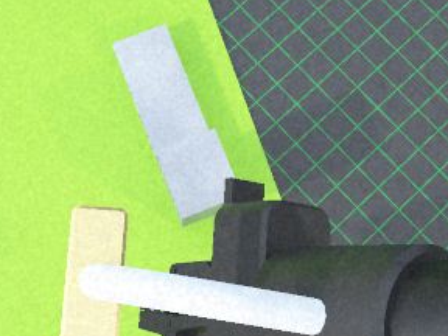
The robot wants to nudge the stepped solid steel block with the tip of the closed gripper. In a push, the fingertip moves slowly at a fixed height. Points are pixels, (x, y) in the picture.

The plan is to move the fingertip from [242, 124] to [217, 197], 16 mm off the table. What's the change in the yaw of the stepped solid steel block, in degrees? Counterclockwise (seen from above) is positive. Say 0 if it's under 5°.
-19
